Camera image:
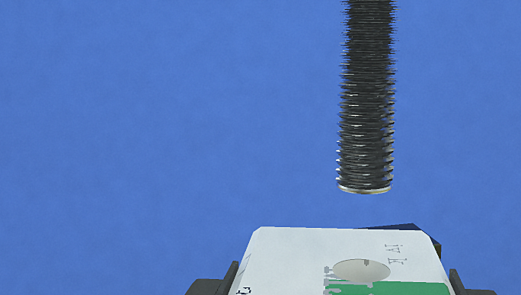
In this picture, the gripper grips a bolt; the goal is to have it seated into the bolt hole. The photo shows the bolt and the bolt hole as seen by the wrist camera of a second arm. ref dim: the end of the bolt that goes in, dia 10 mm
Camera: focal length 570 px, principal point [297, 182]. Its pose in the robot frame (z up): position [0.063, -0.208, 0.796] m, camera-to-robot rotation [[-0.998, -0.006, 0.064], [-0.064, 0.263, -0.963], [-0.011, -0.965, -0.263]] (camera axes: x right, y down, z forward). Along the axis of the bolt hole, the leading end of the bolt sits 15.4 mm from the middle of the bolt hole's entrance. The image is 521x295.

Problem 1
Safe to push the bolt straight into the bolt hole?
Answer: Yes. It's lined up and straight, so slide it straight in.
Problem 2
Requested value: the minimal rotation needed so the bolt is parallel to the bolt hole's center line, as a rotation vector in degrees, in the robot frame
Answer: [0, 0, 0]
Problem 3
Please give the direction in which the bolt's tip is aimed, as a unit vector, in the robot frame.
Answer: [0.01, 0.00, -1.00]
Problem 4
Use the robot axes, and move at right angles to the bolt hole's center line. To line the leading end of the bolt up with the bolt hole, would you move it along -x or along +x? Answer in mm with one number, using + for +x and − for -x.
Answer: 0
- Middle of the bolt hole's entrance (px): [361, 270]
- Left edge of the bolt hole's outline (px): [332, 268]
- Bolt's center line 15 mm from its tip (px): [367, 98]
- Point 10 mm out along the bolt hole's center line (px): [363, 216]
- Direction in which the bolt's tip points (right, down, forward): [0.00, 0.97, 0.26]
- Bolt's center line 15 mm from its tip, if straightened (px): [367, 98]
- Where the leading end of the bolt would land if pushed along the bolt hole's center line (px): [361, 270]
